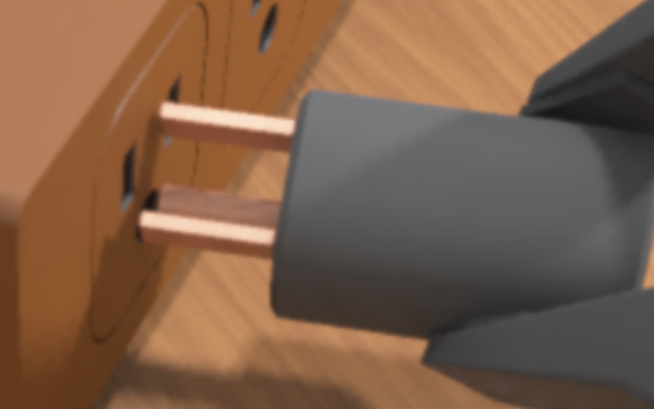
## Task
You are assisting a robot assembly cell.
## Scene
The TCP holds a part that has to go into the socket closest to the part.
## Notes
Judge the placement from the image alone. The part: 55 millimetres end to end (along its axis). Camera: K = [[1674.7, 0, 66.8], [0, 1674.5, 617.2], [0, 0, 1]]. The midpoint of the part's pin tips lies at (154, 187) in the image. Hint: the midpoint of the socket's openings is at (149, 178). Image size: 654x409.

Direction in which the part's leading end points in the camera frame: [-0.98, -0.17, 0.13]
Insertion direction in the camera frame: [-0.90, -0.35, 0.24]
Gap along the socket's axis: 0.12 cm
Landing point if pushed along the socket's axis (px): (144, 184)

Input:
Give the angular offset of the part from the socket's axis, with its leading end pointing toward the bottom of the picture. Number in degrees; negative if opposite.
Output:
9

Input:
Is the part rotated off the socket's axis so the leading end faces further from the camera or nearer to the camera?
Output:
Nearer

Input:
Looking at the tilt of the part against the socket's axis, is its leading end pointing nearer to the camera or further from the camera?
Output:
Nearer

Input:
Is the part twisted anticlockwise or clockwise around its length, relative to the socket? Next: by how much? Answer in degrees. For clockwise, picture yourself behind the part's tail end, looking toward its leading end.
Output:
Anticlockwise, 31°
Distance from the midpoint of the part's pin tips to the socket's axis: 0.14 cm
